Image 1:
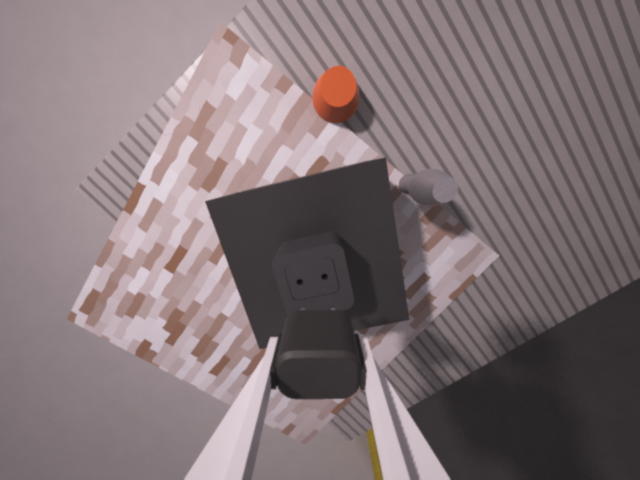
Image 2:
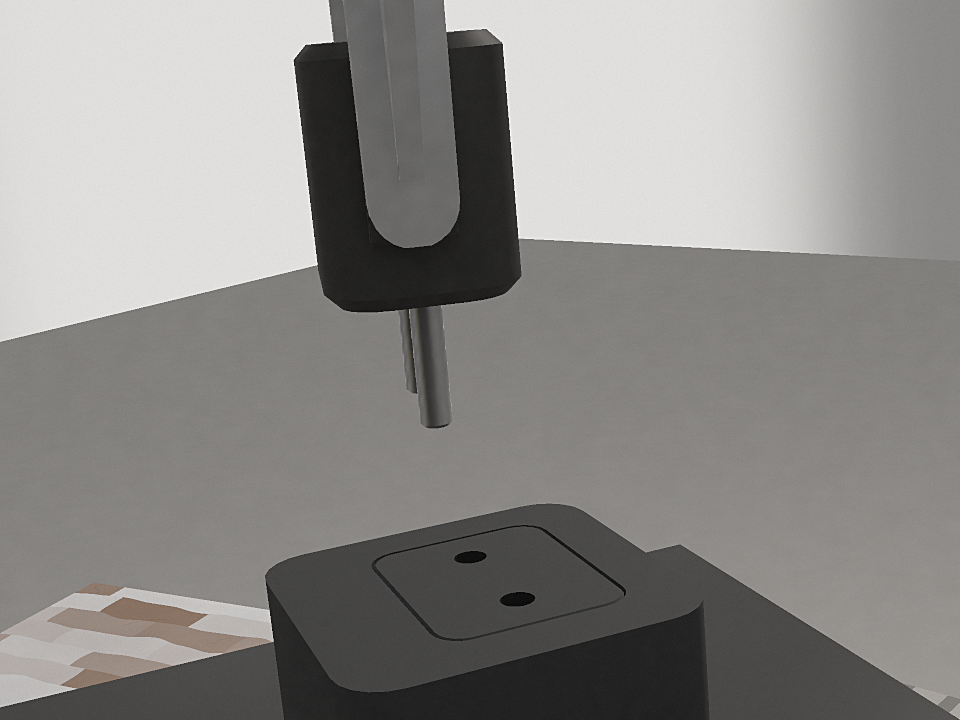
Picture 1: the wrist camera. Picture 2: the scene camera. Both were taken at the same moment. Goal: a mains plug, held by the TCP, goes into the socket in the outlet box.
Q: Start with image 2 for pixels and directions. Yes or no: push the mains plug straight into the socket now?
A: No. Twist the mains plug 13° anticlockwise, as seen from its rear end. Shift the mains plug 6.9 mm to the right and 5.8 mm further from the camera. Then push it straight in.
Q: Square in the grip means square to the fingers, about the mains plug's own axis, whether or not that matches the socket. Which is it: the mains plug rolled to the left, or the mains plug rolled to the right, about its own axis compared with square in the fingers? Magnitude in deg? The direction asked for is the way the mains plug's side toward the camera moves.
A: Right, 1°
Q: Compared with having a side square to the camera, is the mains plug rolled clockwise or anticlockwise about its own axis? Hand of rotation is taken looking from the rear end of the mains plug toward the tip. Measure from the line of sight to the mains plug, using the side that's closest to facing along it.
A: Anticlockwise
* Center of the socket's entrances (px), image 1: [312, 279]
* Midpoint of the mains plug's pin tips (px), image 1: [318, 310]
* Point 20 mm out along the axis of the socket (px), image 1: [311, 292]
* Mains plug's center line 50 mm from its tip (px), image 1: [318, 376]
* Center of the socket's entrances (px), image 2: [492, 577]
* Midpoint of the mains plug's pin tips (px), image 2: [428, 407]
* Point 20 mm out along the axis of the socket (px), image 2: [481, 450]
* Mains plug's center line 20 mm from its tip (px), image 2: [414, 267]
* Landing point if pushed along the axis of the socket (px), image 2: [448, 597]
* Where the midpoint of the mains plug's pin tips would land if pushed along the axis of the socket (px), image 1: [319, 288]
